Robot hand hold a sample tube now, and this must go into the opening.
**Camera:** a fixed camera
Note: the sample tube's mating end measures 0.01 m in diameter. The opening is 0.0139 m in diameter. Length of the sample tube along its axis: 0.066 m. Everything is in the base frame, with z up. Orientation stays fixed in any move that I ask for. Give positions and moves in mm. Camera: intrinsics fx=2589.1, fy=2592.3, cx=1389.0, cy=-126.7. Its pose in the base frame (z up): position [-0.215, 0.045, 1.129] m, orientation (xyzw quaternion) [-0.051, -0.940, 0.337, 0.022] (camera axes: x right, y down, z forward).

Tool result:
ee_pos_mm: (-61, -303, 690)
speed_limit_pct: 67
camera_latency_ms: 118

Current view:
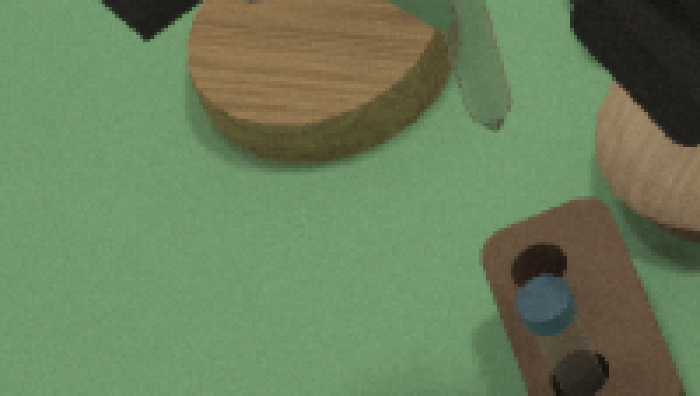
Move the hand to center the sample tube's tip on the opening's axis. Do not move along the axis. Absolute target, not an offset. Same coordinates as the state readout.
(-52, -312, 690)
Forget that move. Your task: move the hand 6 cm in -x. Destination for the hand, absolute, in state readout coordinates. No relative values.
(-121, -303, 690)
